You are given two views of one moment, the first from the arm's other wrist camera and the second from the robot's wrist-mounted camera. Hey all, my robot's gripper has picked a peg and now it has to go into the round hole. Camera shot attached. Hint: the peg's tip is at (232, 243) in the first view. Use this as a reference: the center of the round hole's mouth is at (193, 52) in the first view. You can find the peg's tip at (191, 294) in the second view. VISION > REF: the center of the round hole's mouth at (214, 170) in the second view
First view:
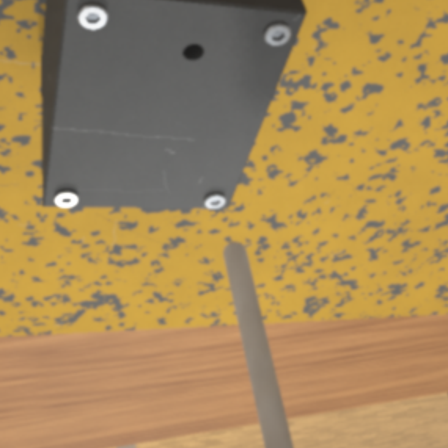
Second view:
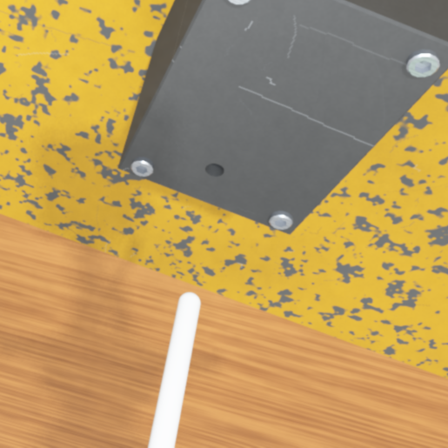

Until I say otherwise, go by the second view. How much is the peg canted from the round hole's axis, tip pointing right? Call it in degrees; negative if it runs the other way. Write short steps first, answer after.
Tip at (191, 294)
30 mm back along its center line: (163, 434)
If it were straight, that would be at (165, 437)
The difference has a component of 2.2 px left
At about 5.85 px/mm, that's 2.2 / 5.85 = 0.4 mm
Its rear end leans asin(0.4 / 30) = 1° that way, so its tip points right
Answer: 1
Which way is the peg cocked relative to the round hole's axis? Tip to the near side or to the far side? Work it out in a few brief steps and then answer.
If it were straight, the peg would be seen about 57° from end-on
It's seen about 55° from end-on
Its rear end leans 57 - 55 = 2° to the near side, so its tip points to the far side
Answer: Far side
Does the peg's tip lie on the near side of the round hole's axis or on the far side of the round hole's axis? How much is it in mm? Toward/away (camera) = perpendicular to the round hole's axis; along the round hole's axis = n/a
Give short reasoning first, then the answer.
The second view: tip at (191, 294), round hole at (214, 170)
The first view: tip at (232, 243), round hole at (193, 52)
Let g be the gap along the axis, d the offset away from the second view's camera, and s the offset to the right in the second view
s ≈ -0.3 mm
In the second view it looks 25.6 mm out along the axis: 0.73 g + 0.68 d = 25.6
In the first view it looks 36.3 mm out along the axis: 0.66 g - 0.75 d - 0.06 s = 36.3
Solving: g = 44.0 mm, d = -9.6 mm
Answer: Near side, 9.6 mm
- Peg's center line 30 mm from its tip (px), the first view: (268, 399)
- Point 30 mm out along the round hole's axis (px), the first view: (216, 155)
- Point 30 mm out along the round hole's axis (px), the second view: (197, 266)
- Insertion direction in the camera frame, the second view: [0.25, -0.74, 0.63]
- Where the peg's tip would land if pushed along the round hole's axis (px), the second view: (218, 143)
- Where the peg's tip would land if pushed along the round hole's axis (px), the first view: (198, 84)
